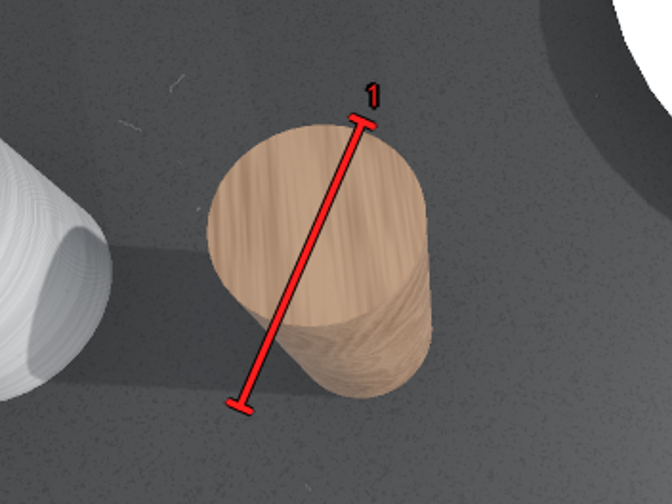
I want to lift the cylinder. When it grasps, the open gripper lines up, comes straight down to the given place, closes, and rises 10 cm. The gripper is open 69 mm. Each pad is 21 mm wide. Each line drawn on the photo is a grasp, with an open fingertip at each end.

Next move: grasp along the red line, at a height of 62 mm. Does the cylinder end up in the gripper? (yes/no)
yes
